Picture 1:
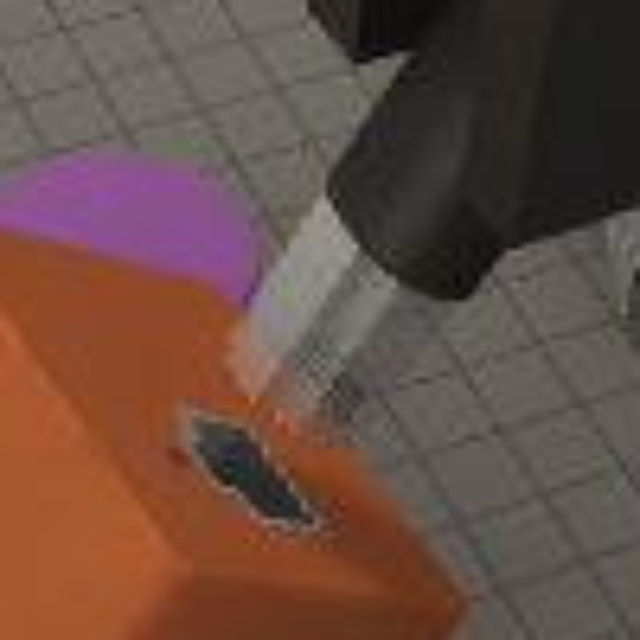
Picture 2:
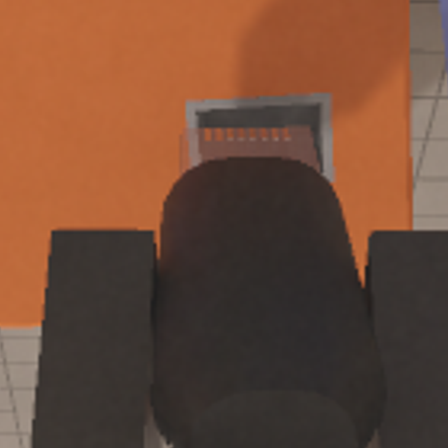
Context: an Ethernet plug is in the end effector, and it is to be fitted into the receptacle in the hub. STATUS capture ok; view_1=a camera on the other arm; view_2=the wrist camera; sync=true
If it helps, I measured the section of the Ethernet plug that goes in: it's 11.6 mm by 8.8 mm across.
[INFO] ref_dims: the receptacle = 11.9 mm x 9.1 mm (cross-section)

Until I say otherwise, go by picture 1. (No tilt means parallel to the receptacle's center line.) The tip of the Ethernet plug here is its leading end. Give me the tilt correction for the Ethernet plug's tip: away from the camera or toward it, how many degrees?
Toward the camera, 3°
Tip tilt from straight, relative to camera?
3° away from the camera.
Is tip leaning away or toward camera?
away
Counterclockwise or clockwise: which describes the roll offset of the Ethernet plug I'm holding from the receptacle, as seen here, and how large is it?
Clockwise, 4°.
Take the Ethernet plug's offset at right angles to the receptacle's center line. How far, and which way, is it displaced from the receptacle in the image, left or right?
1.0 mm left
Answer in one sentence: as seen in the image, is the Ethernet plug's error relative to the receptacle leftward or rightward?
Its error is leftward.
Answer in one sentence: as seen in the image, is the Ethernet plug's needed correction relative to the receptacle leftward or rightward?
Its needed correction is rightward.
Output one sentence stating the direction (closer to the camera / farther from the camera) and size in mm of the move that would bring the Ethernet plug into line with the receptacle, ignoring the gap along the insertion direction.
Move it 0.9 mm closer to the camera.
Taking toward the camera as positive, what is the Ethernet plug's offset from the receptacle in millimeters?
-0.9 mm
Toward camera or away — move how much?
0.9 mm toward the camera.
